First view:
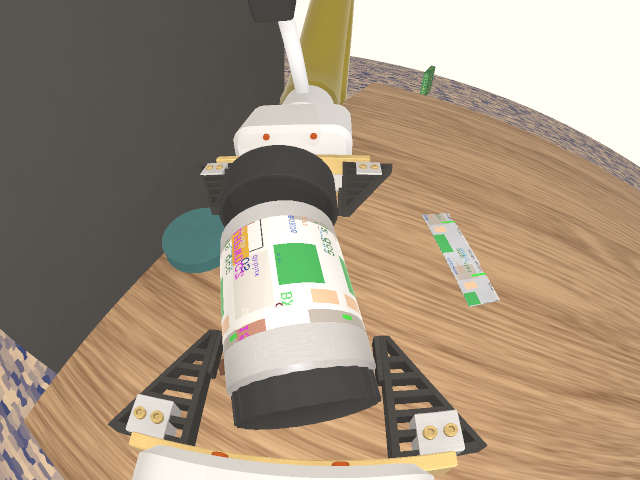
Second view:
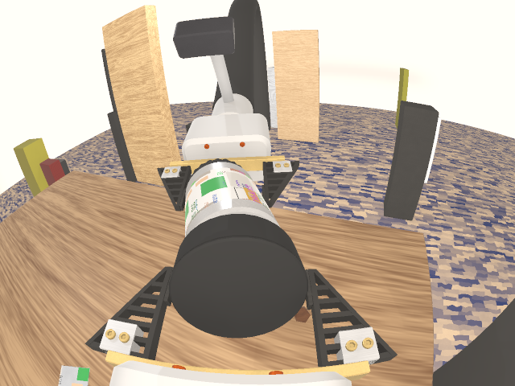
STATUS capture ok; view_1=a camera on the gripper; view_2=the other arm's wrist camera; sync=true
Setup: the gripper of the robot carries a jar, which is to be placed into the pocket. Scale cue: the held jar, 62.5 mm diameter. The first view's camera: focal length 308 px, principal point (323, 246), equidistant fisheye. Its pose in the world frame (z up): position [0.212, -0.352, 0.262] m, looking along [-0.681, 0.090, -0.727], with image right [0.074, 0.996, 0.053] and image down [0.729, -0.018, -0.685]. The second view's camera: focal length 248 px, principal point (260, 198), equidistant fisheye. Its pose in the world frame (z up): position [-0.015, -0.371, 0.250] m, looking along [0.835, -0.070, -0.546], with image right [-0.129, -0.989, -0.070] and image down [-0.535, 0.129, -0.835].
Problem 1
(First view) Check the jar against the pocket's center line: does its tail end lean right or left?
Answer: right
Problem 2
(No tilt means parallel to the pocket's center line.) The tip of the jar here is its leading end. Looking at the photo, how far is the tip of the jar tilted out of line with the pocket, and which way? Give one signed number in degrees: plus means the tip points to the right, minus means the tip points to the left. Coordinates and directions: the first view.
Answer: -7°
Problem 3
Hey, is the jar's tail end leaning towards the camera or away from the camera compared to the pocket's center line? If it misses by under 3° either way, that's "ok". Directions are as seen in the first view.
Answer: towards
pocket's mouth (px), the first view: (278, 217)
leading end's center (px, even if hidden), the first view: (277, 241)
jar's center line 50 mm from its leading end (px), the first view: (291, 324)
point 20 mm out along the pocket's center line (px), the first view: (277, 247)
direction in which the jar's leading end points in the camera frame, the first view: [-0.21, -0.76, 0.61]
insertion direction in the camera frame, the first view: [-0.06, -0.84, 0.54]
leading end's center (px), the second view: (236, 252)
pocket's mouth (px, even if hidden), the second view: (237, 268)
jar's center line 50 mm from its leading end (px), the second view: (225, 211)
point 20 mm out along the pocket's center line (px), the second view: (236, 249)
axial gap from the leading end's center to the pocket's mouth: 16.1 mm
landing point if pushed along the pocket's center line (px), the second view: (237, 268)
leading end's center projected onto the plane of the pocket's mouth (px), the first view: (278, 217)
